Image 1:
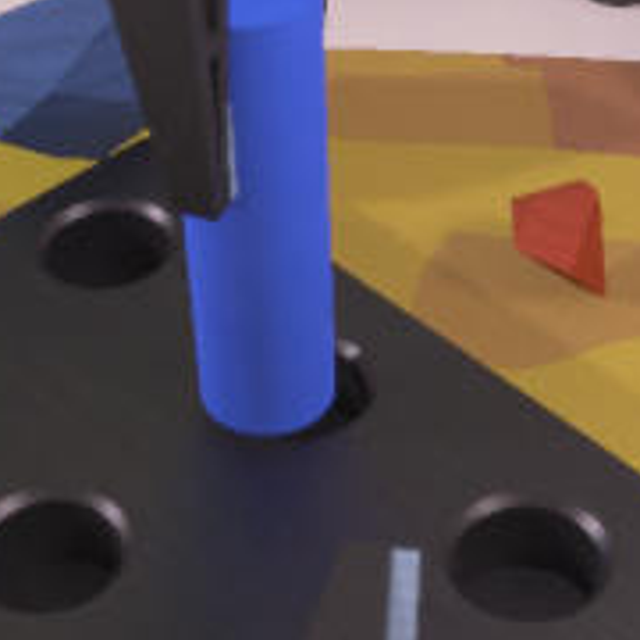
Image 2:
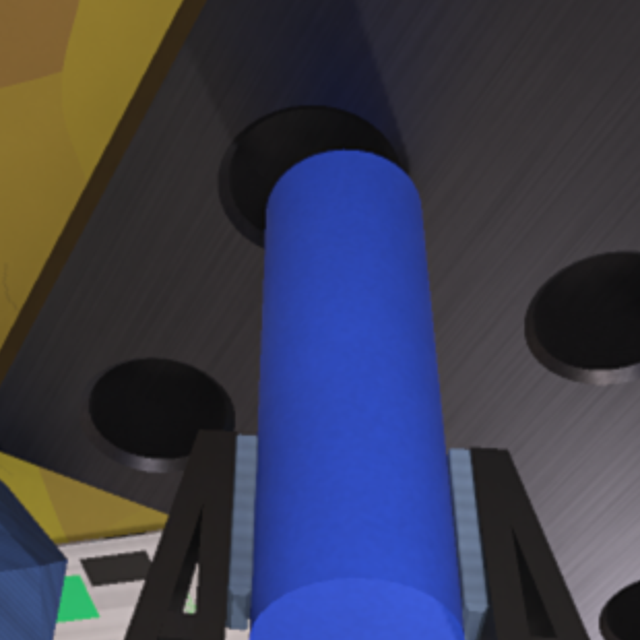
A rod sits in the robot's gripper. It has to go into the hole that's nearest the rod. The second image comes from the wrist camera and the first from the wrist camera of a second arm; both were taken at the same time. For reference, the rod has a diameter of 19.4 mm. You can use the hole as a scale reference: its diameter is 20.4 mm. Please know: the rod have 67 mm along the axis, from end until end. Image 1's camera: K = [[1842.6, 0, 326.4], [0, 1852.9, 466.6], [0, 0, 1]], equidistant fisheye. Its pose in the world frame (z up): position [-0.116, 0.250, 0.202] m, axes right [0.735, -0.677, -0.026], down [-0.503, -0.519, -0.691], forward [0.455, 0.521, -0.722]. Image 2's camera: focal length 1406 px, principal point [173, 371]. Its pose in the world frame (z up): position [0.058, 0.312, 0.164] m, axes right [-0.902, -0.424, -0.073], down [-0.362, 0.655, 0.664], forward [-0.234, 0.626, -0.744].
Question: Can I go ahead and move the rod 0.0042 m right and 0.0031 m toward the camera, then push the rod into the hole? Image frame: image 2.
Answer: Not yet. That move goes the wrong way. Move the rod 0.0042 m left and 0.0031 m toward the camera. Then push it straight in.
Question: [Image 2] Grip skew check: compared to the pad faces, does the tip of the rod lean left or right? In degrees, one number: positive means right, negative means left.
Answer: 0.0
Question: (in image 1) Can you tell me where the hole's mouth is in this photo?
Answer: [298, 384]
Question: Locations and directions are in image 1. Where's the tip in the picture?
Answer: [268, 387]
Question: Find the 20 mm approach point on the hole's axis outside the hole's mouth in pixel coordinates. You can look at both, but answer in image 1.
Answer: [292, 279]
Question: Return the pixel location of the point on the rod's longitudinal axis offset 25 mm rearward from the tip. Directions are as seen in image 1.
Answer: [259, 253]
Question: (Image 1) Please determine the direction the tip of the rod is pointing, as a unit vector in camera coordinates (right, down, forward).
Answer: [0.03, 0.69, 0.72]
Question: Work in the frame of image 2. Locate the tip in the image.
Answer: [343, 215]
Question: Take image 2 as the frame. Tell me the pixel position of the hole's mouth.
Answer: [309, 185]
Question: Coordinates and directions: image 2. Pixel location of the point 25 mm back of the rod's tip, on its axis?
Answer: [347, 345]
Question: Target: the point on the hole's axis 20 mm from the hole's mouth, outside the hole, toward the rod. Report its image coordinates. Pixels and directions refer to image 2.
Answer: [309, 283]
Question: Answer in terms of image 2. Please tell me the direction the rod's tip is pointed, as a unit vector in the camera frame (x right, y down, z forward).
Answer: [0.07, -0.66, 0.74]
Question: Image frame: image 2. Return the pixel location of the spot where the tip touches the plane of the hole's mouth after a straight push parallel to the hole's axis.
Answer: [343, 204]
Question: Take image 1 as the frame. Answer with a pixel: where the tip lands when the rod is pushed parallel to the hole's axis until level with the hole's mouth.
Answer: [268, 399]
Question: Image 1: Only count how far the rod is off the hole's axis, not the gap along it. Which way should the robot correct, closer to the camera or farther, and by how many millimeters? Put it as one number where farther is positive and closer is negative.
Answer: +2.9 mm
